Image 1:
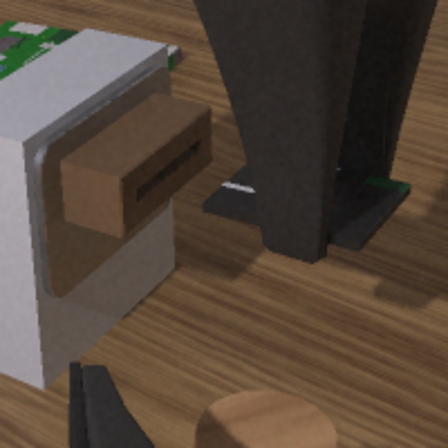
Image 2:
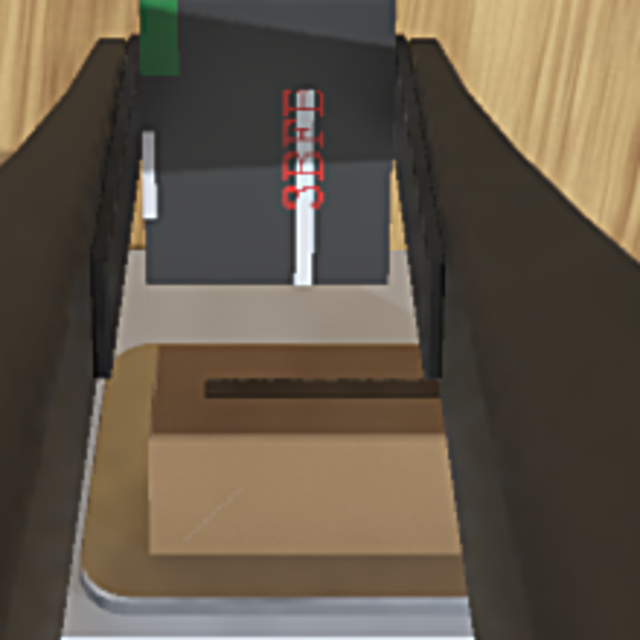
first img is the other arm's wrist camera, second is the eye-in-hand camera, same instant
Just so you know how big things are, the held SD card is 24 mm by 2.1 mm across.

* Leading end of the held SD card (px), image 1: [231, 180]
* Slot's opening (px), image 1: [169, 169]
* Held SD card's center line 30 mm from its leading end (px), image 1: [376, 214]
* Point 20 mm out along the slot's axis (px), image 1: [260, 193]
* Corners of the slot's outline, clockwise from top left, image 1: [136, 190], [200, 138], [200, 150], [136, 203]
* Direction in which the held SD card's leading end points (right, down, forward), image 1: [-0.79, -0.16, 0.59]
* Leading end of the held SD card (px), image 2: [267, 279]
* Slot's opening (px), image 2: [329, 387]
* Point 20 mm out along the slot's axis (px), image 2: [331, 214]
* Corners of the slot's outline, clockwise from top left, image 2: [205, 377], [451, 377], [454, 398], [204, 398]
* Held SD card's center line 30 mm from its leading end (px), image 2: [267, 12]
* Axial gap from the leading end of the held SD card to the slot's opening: 10.6 mm
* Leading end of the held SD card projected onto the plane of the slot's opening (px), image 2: [267, 369]
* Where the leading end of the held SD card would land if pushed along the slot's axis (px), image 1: [185, 168]

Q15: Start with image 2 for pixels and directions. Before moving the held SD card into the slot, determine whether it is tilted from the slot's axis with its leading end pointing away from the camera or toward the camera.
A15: Away

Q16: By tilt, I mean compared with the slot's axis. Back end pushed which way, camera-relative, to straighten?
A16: Away from the camera.

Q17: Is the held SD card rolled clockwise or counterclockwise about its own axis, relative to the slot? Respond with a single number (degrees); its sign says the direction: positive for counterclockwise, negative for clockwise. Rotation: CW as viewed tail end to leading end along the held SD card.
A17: 0

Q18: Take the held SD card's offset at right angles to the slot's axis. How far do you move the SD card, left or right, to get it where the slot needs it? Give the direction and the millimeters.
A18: 6.2 mm right

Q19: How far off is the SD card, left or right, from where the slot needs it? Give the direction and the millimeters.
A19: 6.2 mm left

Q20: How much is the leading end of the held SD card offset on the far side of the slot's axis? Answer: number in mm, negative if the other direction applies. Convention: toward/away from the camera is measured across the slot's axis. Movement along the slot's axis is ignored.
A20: +2.4

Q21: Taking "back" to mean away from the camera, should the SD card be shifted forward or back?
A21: forward

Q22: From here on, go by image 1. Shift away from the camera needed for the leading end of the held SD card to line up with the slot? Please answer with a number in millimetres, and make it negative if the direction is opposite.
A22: -6.6

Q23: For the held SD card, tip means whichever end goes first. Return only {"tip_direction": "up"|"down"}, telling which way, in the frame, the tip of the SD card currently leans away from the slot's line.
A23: {"tip_direction": "down"}

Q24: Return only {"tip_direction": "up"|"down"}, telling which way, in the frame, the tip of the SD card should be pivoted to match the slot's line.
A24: {"tip_direction": "up"}
